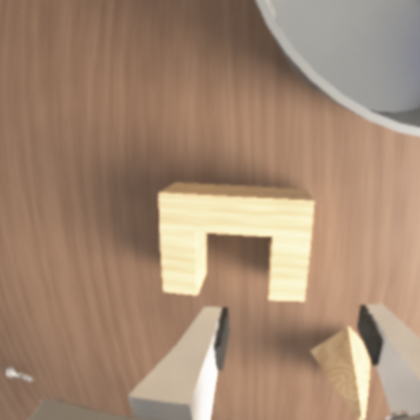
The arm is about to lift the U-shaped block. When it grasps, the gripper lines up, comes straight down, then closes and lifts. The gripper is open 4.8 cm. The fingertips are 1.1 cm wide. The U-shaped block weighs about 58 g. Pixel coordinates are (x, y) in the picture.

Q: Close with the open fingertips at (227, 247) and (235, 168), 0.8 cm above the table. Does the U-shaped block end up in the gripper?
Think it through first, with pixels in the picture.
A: Way in: clear.
The fingers overlap it by 2.3 cm from their tips.
Width at the pads: 2.0 cm
Once gripped, the pads press on it head-on.
Weight: about 58 g
Center of mass: (236, 232), 1.4 cm horizontally from the middle of where it's gripped
The pads can hold that.
Answer: Yes.
